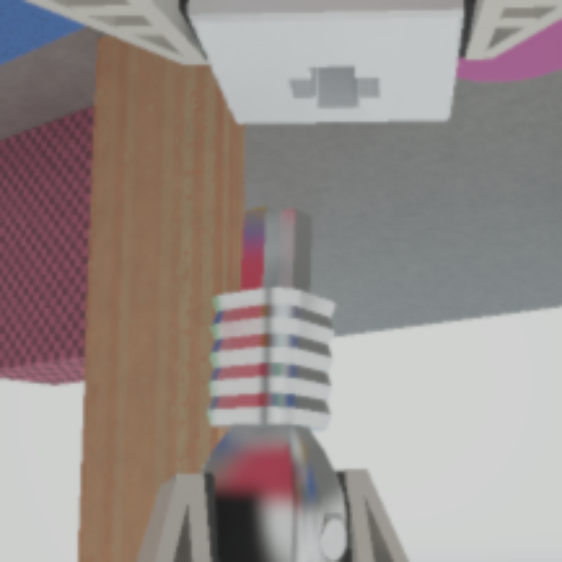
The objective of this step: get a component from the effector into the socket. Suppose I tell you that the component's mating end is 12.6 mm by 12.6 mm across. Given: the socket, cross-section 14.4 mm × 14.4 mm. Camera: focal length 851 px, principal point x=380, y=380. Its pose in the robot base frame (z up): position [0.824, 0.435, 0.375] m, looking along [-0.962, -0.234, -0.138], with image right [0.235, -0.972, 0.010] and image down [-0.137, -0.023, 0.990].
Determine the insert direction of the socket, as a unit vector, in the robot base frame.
[0.01, 0.00, -1.00]
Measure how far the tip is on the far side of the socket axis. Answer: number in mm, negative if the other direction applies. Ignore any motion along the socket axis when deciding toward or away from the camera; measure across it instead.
25
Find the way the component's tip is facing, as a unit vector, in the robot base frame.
[0.00, -0.03, -1.00]
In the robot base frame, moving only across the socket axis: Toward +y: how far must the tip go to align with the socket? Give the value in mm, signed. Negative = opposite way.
-6
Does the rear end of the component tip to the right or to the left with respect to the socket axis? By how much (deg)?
Left, 2 degrees
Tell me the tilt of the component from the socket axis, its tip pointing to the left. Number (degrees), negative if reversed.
-2
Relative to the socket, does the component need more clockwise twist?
Yes.
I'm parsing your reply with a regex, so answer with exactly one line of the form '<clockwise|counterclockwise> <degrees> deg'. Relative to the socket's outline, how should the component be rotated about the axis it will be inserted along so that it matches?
clockwise 31 deg
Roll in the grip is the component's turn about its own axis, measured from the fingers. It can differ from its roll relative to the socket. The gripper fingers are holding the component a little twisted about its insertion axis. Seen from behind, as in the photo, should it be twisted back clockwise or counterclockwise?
Counterclockwise
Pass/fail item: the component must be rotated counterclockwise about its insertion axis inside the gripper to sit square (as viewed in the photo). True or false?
True
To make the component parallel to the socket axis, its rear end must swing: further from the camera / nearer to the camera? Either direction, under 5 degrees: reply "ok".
ok
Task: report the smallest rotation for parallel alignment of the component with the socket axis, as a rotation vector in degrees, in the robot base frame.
[2, -1, 0]
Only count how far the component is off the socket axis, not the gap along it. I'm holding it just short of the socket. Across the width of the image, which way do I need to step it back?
To the right.
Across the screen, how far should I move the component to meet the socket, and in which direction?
10 mm to the right
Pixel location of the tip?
x=277, y=217
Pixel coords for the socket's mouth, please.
x=334, y=88
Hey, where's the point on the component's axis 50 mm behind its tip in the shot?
x=266, y=482
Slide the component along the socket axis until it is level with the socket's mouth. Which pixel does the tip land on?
x=278, y=147
